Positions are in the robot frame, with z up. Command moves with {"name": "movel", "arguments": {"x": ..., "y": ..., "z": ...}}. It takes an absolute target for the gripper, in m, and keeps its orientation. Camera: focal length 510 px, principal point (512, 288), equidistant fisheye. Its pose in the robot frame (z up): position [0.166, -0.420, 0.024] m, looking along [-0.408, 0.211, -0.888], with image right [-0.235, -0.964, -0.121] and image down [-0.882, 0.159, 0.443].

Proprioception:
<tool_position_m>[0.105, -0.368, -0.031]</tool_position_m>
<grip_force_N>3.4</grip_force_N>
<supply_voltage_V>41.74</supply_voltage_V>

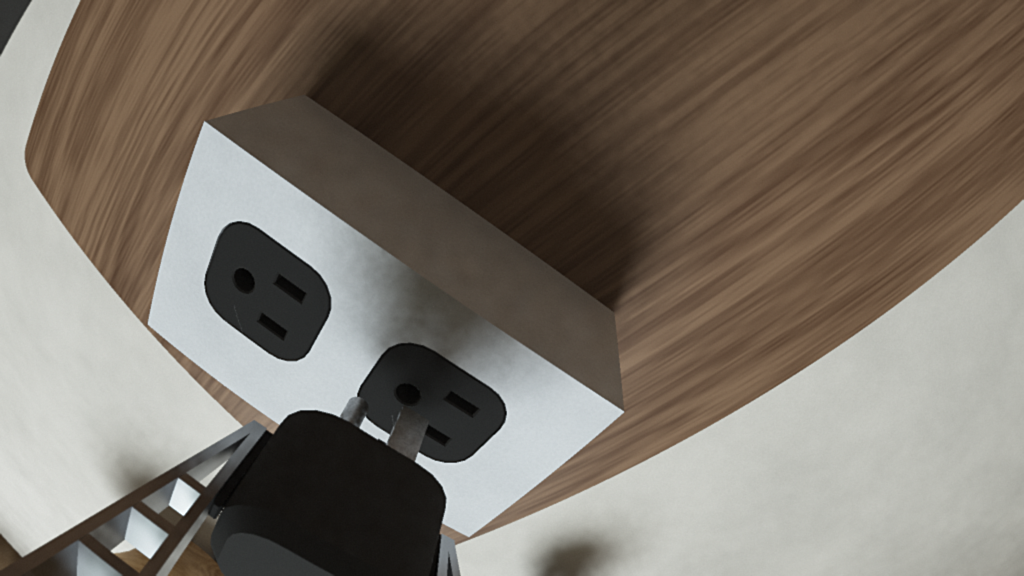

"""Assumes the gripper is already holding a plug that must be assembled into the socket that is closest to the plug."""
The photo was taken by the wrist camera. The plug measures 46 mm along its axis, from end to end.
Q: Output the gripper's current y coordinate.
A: -0.368 m
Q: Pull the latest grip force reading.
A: 3.4 N
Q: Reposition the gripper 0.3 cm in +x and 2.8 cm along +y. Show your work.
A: Now at [0.105, -0.368, -0.031]
Move by [0.003, 0.028, 0.000]
x: 0.105 + 0.003 = 0.108
y: -0.368 + 0.028 = -0.340
z: -0.031 + 0.000 = -0.031
Answer: {"name": "movel", "arguments": {"x": 0.108, "y": -0.340, "z": -0.031}}
